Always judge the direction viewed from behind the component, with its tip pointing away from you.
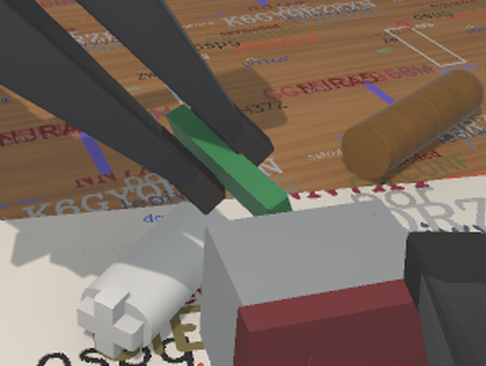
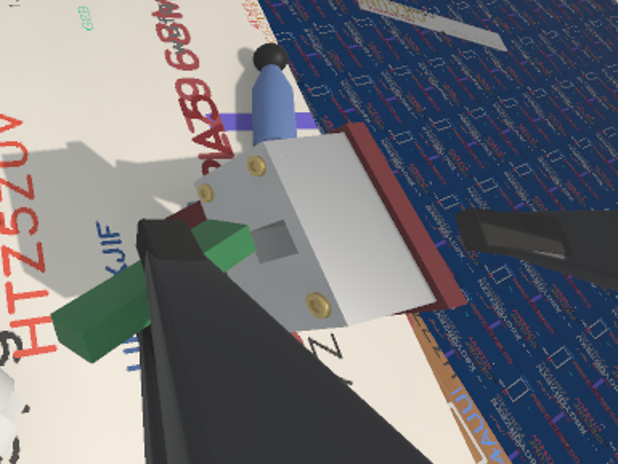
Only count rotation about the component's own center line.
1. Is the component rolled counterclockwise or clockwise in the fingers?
Counterclockwise
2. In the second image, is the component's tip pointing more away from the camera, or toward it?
Away
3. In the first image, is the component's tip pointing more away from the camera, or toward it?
Toward
